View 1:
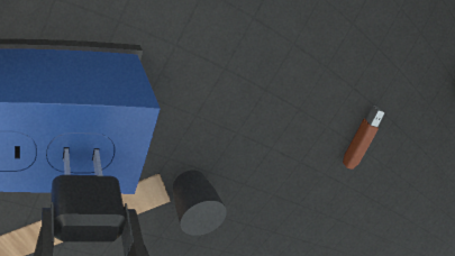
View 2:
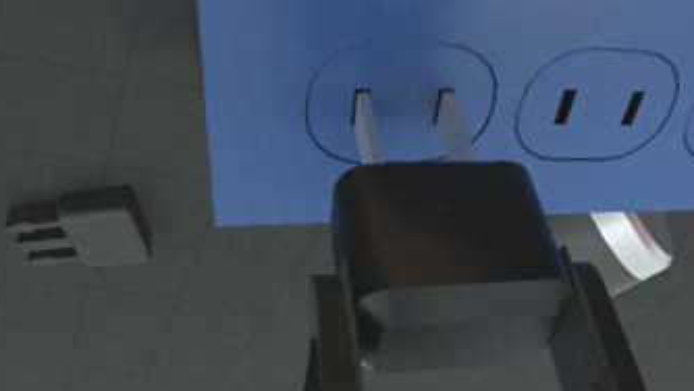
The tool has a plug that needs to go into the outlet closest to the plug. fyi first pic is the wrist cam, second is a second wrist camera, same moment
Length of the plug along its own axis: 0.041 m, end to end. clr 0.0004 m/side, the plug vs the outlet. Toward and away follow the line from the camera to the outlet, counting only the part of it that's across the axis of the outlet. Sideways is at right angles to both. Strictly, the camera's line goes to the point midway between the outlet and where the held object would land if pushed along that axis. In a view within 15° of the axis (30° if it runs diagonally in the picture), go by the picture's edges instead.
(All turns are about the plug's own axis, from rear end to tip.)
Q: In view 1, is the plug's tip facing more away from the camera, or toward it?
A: away

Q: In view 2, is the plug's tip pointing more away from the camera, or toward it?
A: away
